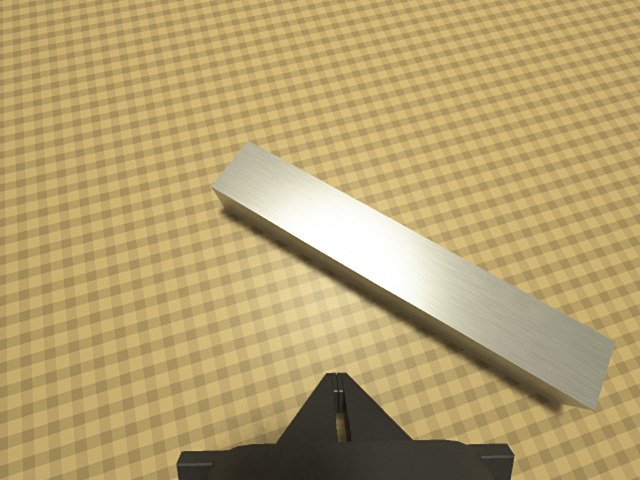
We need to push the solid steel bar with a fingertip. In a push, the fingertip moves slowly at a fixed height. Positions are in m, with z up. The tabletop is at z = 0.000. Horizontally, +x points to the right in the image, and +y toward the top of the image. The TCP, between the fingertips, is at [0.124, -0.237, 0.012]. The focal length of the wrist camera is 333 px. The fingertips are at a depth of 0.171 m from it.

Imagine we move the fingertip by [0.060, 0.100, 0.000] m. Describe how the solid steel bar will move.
It slides, and turns counterclockwise by about 35° (seen from above).

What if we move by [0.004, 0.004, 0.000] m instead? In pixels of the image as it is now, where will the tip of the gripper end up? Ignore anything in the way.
[343, 373]
